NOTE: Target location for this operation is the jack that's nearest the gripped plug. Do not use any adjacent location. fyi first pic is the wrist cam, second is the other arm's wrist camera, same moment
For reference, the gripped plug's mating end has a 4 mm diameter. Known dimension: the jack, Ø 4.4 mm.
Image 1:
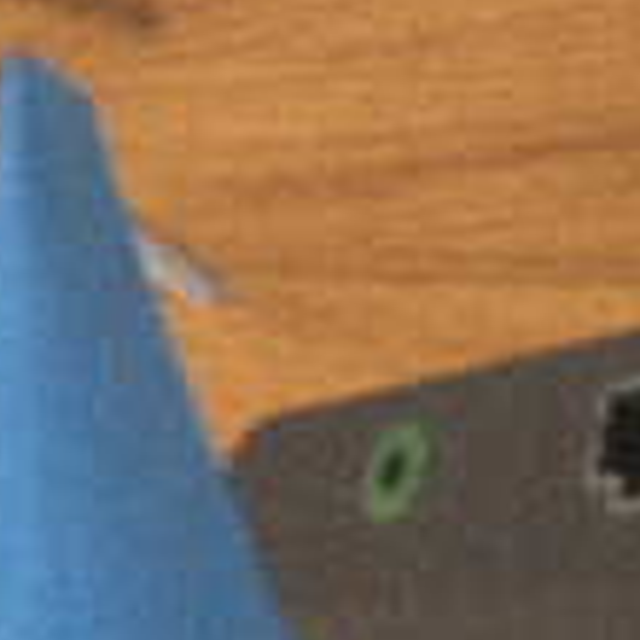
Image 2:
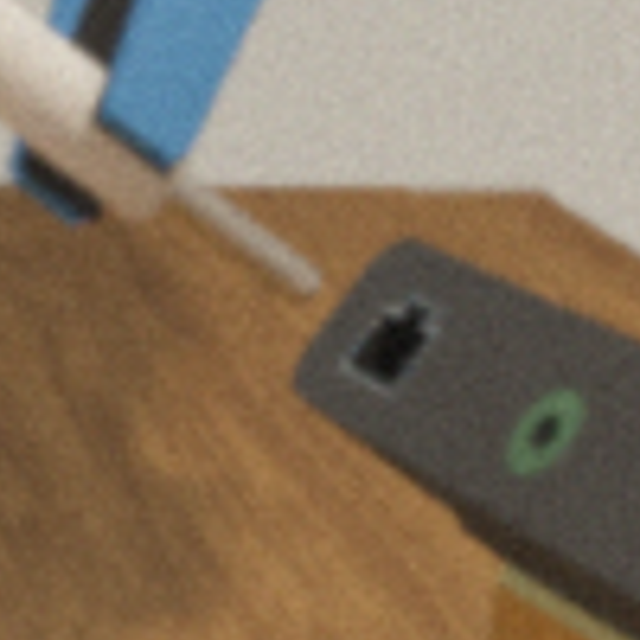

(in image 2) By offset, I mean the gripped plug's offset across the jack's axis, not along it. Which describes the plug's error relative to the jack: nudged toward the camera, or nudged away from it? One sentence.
It's nudged away from the camera.
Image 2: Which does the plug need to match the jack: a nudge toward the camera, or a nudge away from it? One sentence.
It needs a nudge toward the camera.
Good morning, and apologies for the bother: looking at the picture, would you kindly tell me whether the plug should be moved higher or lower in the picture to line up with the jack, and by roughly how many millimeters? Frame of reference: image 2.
Higher, by 3.4 mm
